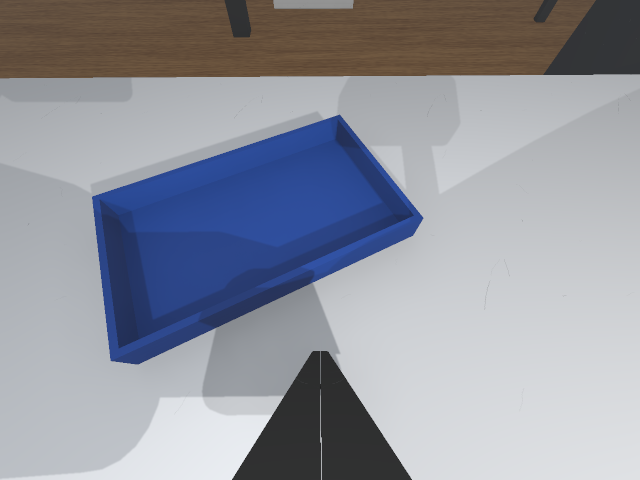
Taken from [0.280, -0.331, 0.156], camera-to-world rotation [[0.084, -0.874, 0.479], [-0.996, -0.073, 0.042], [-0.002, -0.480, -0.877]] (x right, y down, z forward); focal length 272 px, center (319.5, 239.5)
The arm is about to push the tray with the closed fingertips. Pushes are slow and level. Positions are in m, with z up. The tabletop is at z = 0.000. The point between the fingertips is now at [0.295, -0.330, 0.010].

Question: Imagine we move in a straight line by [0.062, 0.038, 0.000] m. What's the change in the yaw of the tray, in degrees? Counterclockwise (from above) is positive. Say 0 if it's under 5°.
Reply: 0

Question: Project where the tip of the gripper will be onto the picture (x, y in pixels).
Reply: [266, 239]

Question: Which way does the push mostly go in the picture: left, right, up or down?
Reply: up

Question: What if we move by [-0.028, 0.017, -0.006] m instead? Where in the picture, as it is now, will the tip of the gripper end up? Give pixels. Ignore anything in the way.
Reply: [278, 416]

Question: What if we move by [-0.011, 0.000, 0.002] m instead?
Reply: [318, 377]

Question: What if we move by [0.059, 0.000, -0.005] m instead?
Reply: [328, 252]

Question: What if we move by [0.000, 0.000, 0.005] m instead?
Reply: [320, 352]

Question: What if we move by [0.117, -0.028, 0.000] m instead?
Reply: [374, 178]
